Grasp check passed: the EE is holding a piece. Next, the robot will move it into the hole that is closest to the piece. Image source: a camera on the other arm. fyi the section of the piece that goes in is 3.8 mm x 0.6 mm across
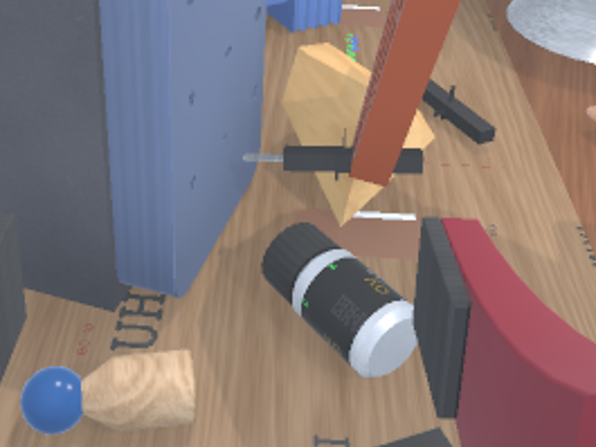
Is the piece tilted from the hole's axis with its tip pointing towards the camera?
Yes

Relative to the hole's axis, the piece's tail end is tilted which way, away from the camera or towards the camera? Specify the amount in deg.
Away, 8°

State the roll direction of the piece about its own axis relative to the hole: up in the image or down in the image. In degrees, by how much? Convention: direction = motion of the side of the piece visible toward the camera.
Can't tell exactly from this view: probably between 67° up and 9° down. I'd look again from closer, or from another side.

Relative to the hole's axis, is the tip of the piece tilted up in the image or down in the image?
Down

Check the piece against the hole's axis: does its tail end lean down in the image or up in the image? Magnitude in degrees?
Up, 10°

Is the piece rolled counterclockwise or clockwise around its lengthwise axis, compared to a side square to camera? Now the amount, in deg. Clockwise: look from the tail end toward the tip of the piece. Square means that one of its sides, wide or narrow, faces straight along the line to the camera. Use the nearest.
Unclear from this view: probably between 41° clockwise and 34° counterclockwise. A closer look or another angle would help.

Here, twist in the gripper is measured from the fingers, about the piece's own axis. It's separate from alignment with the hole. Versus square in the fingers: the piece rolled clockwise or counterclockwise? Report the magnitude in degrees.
Can't tell exactly from this view: probably between 8° clockwise and 67° counterclockwise. A closer look or another angle would help.

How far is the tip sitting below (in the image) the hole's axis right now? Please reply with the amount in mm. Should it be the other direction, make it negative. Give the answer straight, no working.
5.1

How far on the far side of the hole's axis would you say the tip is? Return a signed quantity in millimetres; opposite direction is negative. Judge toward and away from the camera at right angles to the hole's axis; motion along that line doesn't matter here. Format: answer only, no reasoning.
4.1

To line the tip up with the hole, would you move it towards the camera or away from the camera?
Towards

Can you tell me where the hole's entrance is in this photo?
x=226, y=134

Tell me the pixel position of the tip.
x=243, y=157

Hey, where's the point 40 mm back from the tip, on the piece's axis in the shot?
x=390, y=160

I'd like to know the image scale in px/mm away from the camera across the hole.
1.0

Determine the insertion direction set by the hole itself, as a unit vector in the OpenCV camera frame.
[-0.95, -0.18, 0.26]

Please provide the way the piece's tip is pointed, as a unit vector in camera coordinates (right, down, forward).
[-0.99, -0.02, 0.12]

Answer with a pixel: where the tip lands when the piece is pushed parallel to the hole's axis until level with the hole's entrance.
x=226, y=153
